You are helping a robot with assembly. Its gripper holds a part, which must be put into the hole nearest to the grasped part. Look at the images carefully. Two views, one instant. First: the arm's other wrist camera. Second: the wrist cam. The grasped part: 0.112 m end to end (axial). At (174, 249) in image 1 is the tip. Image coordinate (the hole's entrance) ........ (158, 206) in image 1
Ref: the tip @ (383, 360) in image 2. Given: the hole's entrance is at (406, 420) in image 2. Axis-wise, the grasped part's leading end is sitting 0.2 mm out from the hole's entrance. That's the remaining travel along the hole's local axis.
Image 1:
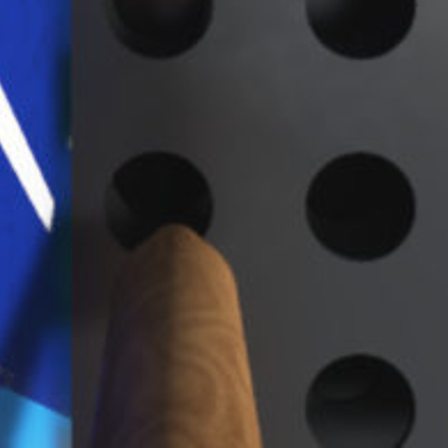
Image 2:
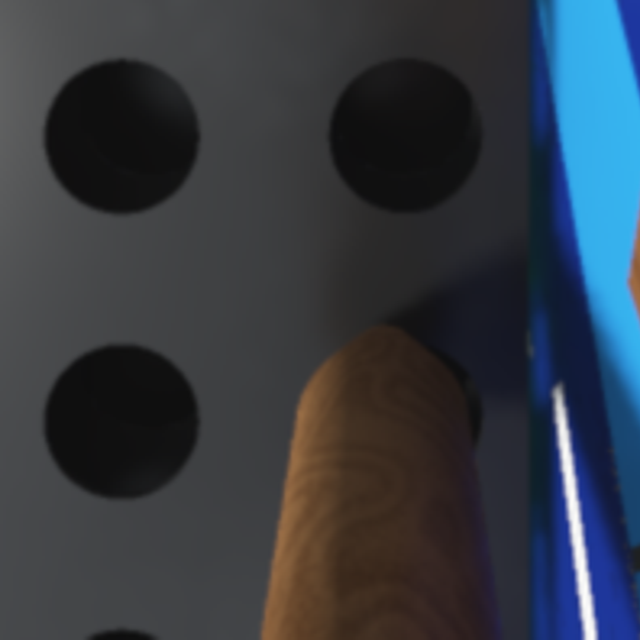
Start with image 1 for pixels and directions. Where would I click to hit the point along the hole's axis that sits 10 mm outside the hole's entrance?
(156, 229)
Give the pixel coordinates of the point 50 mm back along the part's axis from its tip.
(175, 439)
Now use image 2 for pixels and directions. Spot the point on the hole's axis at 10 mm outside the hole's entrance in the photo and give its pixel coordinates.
(408, 461)
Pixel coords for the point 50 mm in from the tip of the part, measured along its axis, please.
(382, 627)
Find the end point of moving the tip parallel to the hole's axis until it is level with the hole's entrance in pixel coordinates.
(383, 360)
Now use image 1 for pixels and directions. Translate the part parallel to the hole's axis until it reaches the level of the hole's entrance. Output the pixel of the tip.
(174, 249)
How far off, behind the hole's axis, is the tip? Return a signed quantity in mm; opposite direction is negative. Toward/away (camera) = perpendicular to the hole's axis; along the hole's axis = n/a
10.8
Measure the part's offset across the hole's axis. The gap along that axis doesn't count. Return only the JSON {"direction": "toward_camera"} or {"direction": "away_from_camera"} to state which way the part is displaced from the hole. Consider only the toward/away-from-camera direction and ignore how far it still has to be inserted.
{"direction": "away_from_camera"}
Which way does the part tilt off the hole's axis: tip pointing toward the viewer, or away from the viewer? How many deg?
0°
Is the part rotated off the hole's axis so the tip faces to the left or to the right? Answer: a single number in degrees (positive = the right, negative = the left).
0
